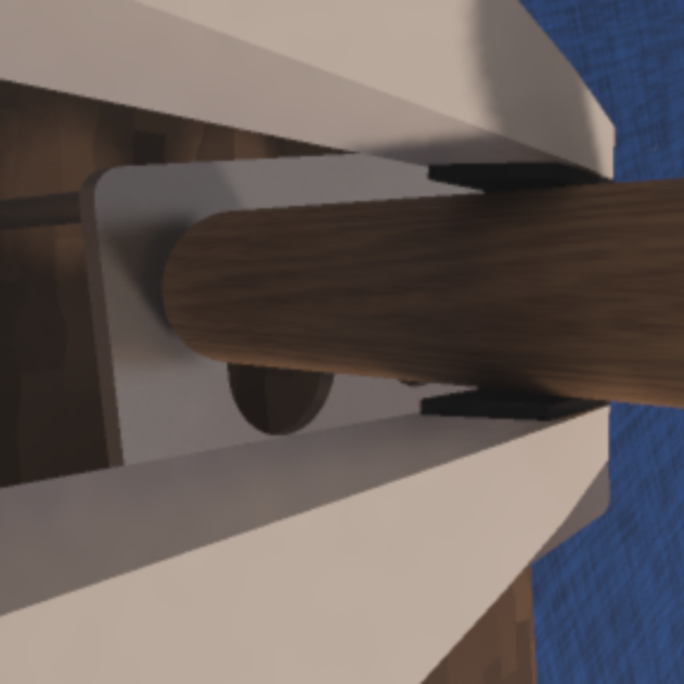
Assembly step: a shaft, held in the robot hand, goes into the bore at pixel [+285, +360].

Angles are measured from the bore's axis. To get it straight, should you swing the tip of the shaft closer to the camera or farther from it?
closer
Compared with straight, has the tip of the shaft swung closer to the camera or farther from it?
farther
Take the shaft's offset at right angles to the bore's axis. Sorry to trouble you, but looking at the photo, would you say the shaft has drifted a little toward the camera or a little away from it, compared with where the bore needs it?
toward
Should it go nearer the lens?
No
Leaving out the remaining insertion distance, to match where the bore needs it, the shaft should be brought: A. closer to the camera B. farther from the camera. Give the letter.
B
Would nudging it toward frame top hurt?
Yes
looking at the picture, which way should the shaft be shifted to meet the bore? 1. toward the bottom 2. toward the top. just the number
1
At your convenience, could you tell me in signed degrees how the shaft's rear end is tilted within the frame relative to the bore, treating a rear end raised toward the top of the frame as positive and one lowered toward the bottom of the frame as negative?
-3°
